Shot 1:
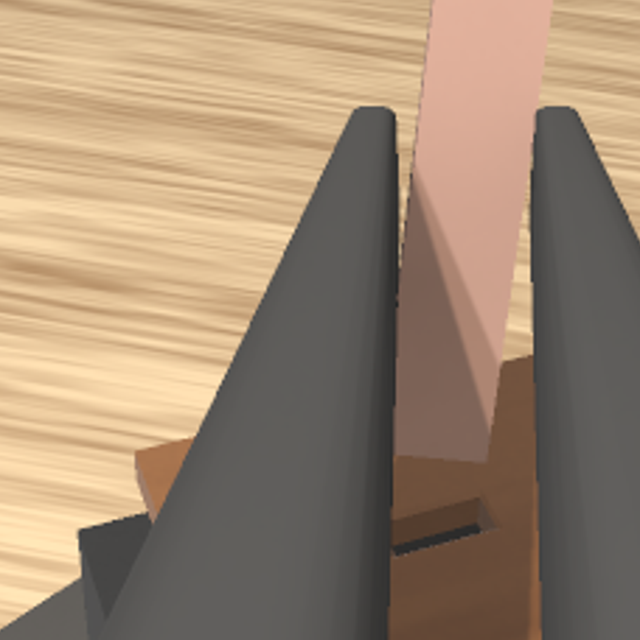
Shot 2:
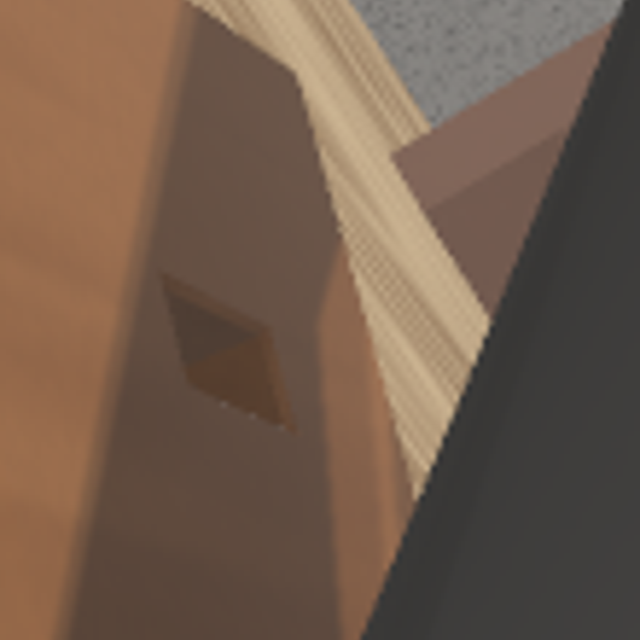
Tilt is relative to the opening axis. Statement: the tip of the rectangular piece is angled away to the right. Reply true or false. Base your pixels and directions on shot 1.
false

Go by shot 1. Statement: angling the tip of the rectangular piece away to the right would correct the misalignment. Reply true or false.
true

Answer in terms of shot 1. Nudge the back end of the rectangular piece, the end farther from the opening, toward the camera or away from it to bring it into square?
Toward the camera

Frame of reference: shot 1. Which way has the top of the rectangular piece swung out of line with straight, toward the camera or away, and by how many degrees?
Away from the camera, 16.4°

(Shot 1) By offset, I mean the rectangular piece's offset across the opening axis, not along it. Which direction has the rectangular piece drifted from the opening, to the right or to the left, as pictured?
It has drifted to the left.

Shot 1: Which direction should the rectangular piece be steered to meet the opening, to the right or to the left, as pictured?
It should be steered to the right.

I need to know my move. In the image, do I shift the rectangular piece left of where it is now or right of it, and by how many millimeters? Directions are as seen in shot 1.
Right of it, 0.9 mm

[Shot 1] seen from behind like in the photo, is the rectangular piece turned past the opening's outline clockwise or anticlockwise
clockwise

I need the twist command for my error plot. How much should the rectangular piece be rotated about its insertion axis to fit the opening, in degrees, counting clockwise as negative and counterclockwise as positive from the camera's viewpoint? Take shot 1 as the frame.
22.1°

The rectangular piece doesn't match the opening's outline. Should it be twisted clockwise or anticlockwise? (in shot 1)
anticlockwise
